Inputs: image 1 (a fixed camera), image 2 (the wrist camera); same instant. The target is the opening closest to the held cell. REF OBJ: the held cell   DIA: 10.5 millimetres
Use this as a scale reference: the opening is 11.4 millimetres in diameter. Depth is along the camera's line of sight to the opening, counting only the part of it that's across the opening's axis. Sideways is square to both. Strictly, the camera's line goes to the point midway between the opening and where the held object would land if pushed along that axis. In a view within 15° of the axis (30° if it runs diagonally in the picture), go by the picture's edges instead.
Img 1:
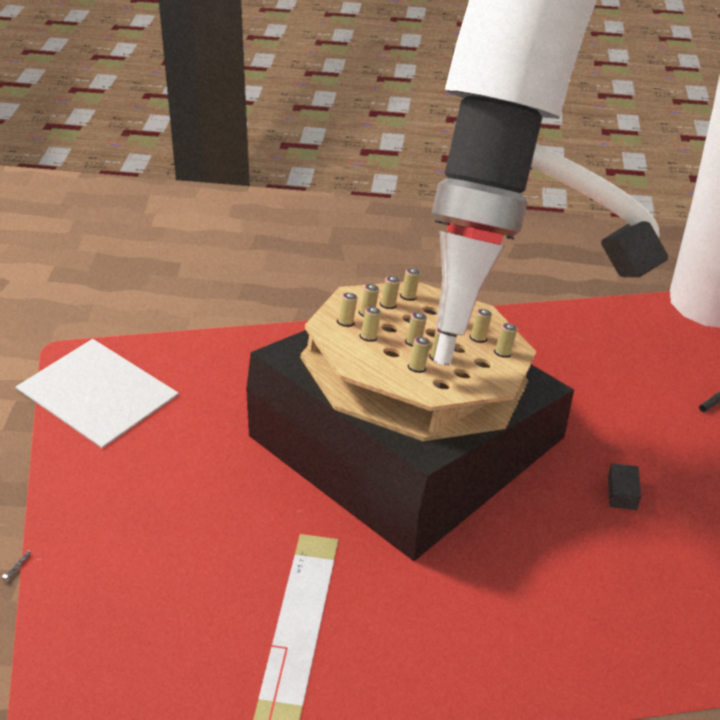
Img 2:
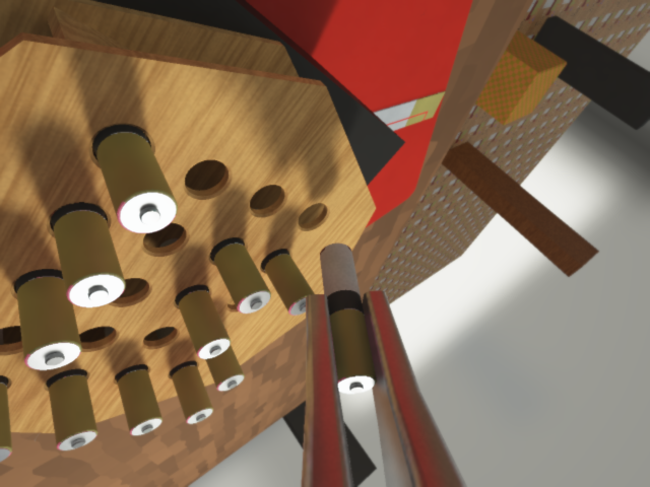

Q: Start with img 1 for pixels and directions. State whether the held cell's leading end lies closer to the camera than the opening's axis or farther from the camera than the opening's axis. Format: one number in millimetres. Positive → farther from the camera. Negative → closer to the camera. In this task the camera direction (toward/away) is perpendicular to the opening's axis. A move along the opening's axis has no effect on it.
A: -0.6
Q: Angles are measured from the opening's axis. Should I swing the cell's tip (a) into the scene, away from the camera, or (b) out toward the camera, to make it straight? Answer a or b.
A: a
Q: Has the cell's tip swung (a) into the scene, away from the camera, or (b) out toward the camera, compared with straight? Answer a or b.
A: b
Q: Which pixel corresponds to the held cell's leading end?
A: (442, 363)
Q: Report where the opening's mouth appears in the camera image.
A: (442, 383)
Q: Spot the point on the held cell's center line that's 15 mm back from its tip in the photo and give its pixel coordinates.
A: (447, 340)
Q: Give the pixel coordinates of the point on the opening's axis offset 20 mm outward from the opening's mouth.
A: (448, 357)
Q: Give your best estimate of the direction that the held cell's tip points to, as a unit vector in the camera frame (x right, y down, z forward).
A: [-0.21, 0.97, 0.14]
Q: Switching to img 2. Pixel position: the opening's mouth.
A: (313, 217)
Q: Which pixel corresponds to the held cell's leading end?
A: (335, 253)
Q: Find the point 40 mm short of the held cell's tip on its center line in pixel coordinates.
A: (353, 370)
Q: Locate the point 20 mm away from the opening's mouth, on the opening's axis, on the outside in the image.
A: (344, 259)
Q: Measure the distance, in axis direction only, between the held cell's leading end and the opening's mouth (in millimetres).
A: 14.7 mm
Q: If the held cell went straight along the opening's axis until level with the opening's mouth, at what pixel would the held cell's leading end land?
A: (313, 223)
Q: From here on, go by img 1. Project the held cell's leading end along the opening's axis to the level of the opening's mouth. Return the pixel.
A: (437, 383)
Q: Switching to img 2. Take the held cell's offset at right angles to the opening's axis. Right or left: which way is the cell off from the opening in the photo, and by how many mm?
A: Left, 1.2 mm
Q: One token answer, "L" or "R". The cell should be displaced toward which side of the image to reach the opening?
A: R
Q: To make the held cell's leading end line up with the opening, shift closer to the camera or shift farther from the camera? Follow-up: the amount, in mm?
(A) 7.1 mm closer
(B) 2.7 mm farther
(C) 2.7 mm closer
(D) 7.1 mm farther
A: C
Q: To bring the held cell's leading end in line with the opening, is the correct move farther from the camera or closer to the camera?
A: closer
